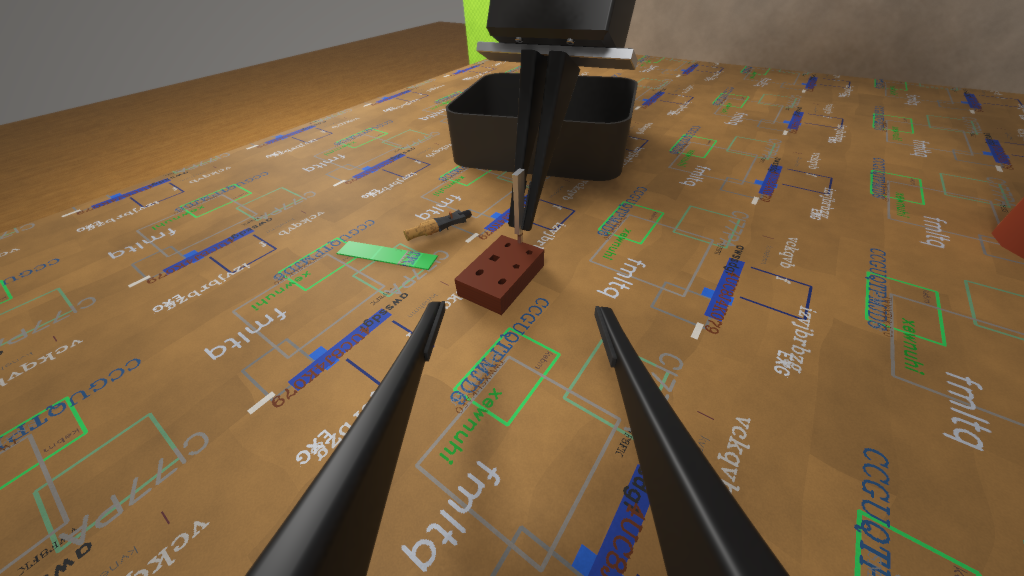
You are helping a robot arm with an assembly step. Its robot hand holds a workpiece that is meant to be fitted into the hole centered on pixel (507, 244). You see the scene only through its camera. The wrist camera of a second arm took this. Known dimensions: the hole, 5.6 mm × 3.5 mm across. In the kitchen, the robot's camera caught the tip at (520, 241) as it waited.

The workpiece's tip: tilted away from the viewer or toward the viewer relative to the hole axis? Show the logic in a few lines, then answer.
If it were straight, the workpiece would be seen about 53° from end-on
It's seen about 56° from end-on
Its upper end leans 56 - 53 = 3° away from the viewer, so its tip points toward the viewer
Answer: Toward
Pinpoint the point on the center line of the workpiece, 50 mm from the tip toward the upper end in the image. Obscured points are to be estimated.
(518, 179)
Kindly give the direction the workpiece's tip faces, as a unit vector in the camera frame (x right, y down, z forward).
[0.04, 0.75, 0.66]
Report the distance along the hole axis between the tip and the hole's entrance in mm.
1.8 mm
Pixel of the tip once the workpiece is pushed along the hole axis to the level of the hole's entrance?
(520, 243)
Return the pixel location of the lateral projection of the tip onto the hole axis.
(507, 242)
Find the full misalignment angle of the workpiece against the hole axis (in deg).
2 degrees
